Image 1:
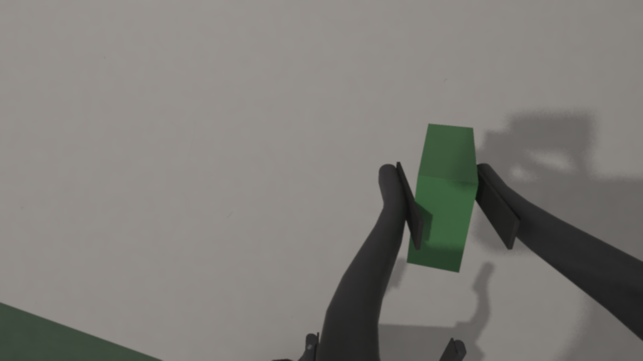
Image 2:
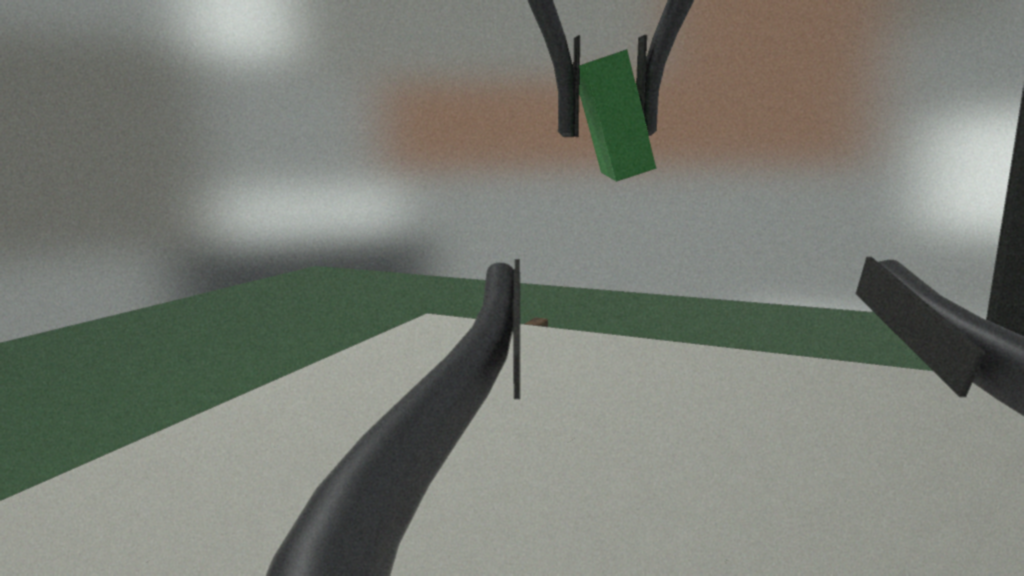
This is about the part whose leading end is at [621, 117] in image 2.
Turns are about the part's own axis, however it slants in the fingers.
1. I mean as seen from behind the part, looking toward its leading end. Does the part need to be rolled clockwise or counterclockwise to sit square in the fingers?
counterclockwise
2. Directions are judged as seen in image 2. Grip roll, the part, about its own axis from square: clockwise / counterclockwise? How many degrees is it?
counterclockwise, 17°
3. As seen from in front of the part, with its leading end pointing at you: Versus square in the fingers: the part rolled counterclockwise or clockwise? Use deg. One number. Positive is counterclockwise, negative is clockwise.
17
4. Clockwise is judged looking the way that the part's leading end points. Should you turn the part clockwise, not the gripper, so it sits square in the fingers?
no
